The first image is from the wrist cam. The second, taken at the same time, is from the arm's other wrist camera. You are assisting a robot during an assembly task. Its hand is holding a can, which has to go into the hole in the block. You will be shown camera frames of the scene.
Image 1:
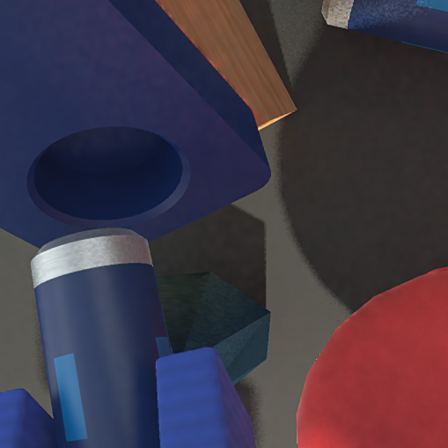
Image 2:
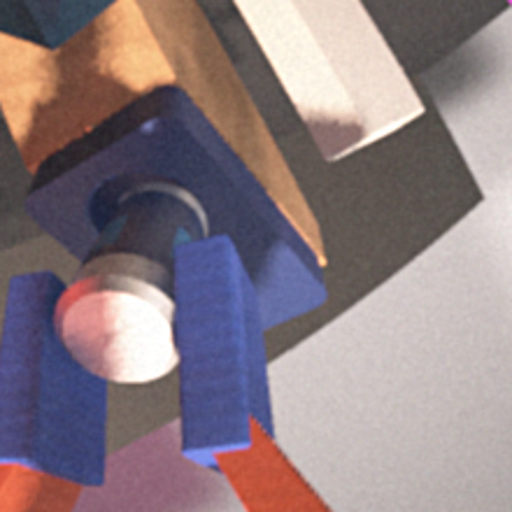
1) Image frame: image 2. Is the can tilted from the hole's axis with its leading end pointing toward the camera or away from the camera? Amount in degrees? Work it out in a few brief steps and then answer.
Leading end at [160, 223]
30 mm back along its center line: [136, 288]
If it were straight, that would be at [153, 325]
The difference has a component of 28.7 px toward the camera
At about 3.15 px/mm, that's 28.7 / 3.15 = 9.1 mm
Its tail end leans asin(9.1 / 30) = 18° that way, so its leading end points away from the camera
So: Away, 18°
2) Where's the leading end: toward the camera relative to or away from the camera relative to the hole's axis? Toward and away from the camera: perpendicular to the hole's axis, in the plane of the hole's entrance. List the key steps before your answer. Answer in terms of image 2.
Image 2: leading end at [160, 223], hole at [142, 218]
Image 1: leading end at [87, 243], hole at [109, 183]
Let g be the gap along the axis, d the offset away from image 2's camera, and s the offset to the right in image 2
s ≈ 4.4 mm
In image 2 it looks 0.7 mm out along the axis: 0.68 g + 0.73 d - 0.02 s = 0.7
In image 1 it looks 10.9 mm out along the axis: 0.79 g - 0.61 d - 0.06 s = 10.9
Solving: g = 8.7 mm, d = -7.0 mm
So: Toward
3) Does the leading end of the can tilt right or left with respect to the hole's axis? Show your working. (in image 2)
Leading end at [160, 223]
30 mm back along its center line: [136, 288]
If it were straight, that would be at [153, 325]
The difference has a component of 20.7 px left
At about 5.22 px/mm, that's 20.7 / 5.22 = 4.0 mm
Its tail end leans asin(4.0 / 30) = 8° that way, so its leading end points right
So: Right
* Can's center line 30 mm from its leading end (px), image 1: [118, 410]
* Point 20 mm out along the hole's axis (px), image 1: [117, 277]
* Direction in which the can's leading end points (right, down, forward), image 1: [-0.19, -0.93, 0.31]
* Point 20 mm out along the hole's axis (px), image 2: [136, 276]
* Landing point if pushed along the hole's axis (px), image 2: [162, 199]
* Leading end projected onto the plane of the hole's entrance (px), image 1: [85, 205]
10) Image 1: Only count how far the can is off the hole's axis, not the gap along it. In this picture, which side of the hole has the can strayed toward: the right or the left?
It has strayed toward the left.
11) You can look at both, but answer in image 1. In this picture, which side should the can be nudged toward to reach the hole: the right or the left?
It should be nudged toward the right.
